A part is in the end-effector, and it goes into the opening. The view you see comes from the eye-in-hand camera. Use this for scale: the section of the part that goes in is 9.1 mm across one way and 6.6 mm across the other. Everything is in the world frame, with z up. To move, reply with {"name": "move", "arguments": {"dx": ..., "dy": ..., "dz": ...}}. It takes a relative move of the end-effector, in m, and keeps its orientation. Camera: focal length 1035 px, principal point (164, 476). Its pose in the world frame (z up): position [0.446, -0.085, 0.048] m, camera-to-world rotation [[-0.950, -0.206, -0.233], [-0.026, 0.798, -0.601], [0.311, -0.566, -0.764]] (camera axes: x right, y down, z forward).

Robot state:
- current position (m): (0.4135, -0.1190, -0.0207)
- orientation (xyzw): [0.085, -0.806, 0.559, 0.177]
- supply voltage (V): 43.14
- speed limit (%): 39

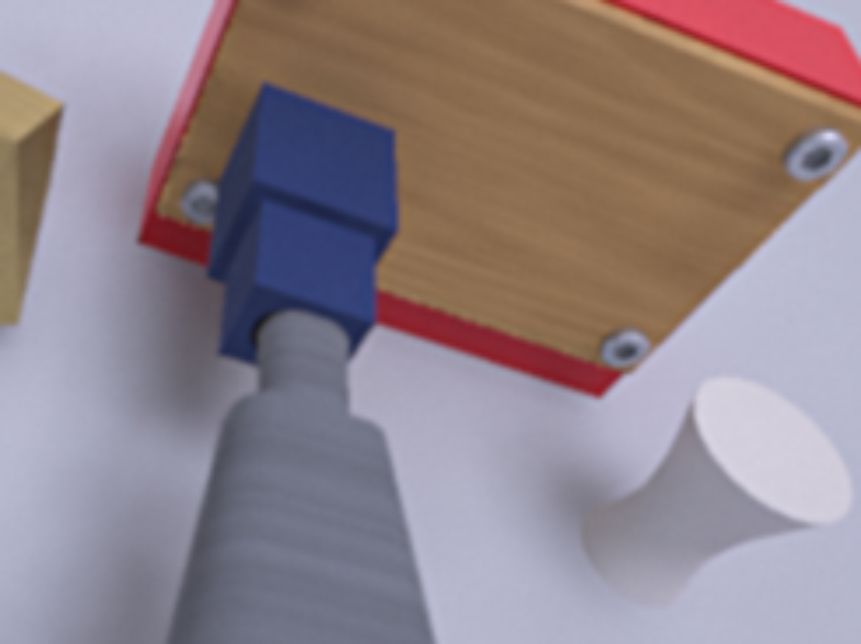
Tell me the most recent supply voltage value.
43.14 V
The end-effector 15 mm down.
{"name": "move", "arguments": {"dx": 0.0000, "dy": 0.0000, "dz": -0.0150}}
